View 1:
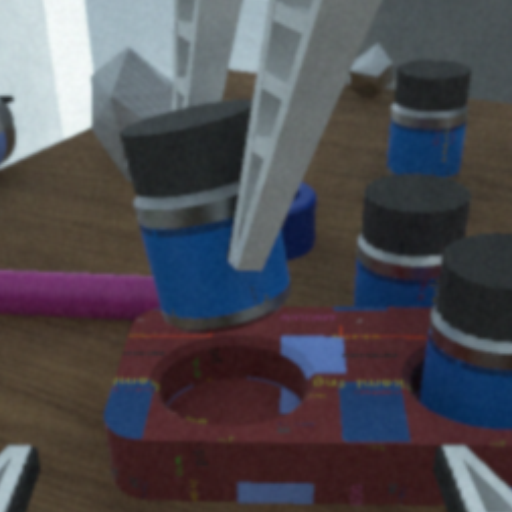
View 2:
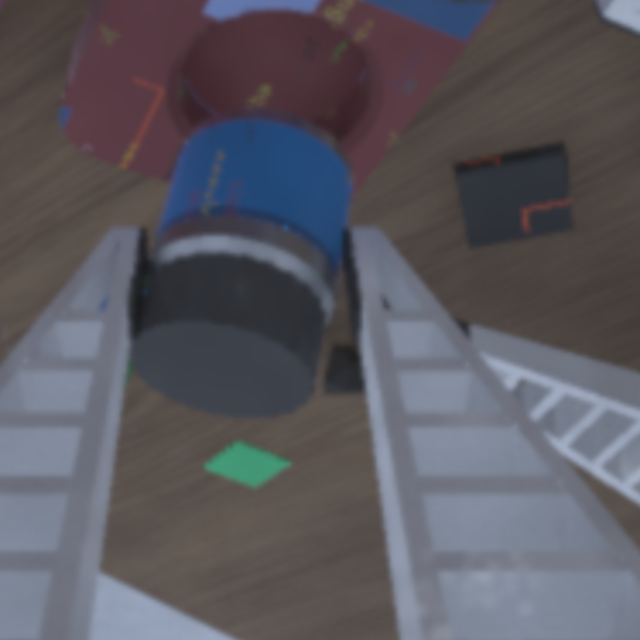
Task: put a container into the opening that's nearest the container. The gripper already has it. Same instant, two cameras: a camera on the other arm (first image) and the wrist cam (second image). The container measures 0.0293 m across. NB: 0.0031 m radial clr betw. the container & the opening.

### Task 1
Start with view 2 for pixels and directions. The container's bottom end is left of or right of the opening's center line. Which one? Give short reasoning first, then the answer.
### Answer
Leading end at x=269, y=160, opening at x=275, y=97
Gap along the axis ≈ 17.0 mm
Pushed straight in, it lands at x=267, y=97
Its miss has a component of 7.5 px left
Scale that way ≈ 5.52 px/mm
Offset = 7.5 / 5.52 = 1.4 mm
Final answer: left

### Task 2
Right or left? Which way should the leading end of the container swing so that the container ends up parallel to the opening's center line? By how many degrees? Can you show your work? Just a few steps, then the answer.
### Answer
Leading end at x=269, y=160
30 mm back along its center line: x=235, y=307
If it were straight, that would be at x=272, y=296
The difference has a component of 37.2 px left
At about 6.61 px/mm, that's 37.2 / 6.61 = 5.6 mm
Its rear end leans asin(5.6 / 30) = 11° that way, so its leading end points right
Final answer: left, 11 degrees

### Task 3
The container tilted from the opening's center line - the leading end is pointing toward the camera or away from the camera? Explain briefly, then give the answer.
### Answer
If it were straight, the container would be seen about 43° from end-on
It's seen about 50° from end-on
Its rear end leans 50 - 43 = 7° away from the camera, so its leading end points toward the camera
Final answer: toward
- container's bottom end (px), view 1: x=228, y=309
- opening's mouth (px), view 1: x=232, y=376
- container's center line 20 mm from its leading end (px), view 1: x=209, y=222
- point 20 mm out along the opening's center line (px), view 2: x=277, y=173
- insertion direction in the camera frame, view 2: [0.00, -0.72, 0.69]
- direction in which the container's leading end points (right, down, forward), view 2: [0.18, -0.79, 0.59]
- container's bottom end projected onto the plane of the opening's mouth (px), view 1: x=230, y=374
